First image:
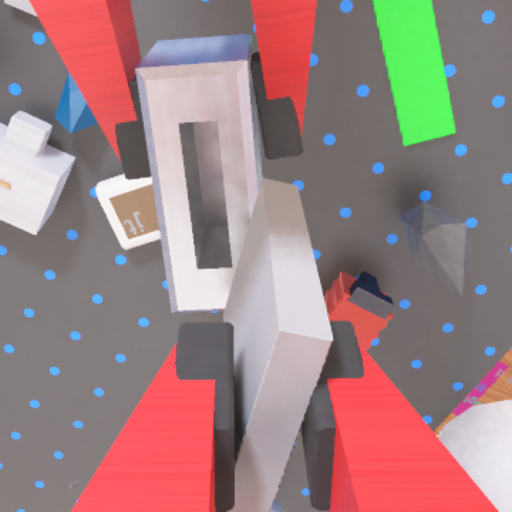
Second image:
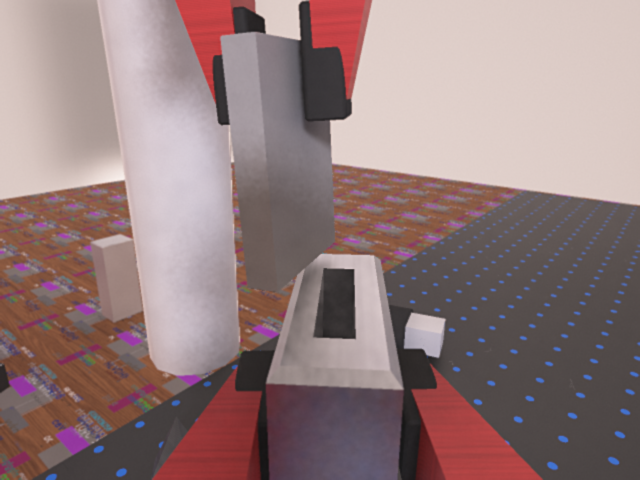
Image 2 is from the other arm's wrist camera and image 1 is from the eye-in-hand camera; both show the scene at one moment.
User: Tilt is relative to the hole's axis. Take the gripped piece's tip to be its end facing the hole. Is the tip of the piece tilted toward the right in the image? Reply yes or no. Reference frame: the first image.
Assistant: no
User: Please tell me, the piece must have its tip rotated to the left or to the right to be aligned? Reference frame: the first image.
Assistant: To the right.
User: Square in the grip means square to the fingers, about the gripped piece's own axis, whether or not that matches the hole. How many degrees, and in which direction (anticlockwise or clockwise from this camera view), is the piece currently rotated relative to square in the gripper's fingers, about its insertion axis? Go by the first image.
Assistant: 14°, clockwise
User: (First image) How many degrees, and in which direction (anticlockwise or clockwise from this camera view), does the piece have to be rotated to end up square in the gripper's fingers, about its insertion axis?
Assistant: 14°, anticlockwise
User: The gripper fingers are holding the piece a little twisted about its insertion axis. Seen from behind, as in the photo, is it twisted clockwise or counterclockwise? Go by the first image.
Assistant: Clockwise
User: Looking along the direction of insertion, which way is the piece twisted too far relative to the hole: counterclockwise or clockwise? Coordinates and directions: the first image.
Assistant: clockwise
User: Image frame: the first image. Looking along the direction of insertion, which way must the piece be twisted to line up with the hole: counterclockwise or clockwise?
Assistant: counterclockwise
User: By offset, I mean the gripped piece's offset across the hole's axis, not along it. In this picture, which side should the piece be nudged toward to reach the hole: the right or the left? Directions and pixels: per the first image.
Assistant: It should be nudged toward the left.
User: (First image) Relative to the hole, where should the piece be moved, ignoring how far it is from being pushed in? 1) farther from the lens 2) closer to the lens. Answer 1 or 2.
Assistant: 2
